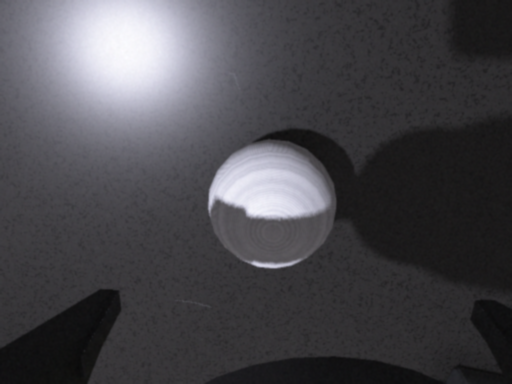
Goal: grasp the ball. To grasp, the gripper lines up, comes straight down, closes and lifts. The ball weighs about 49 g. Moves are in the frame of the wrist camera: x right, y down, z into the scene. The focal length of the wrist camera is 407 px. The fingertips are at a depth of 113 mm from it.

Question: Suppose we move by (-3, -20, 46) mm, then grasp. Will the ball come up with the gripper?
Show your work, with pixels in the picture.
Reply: Open fingertips: (151, 218) and (401, 224)
Their height above the table: 44 mm
Way in: clear.
The fingers overlap it by 10 mm from their tips.
They meet a corner or a slope.
That's too steep for friction to hold.
Answer: No.

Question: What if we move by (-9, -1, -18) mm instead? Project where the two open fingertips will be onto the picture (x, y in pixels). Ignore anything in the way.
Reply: (55, 313) and (472, 325)
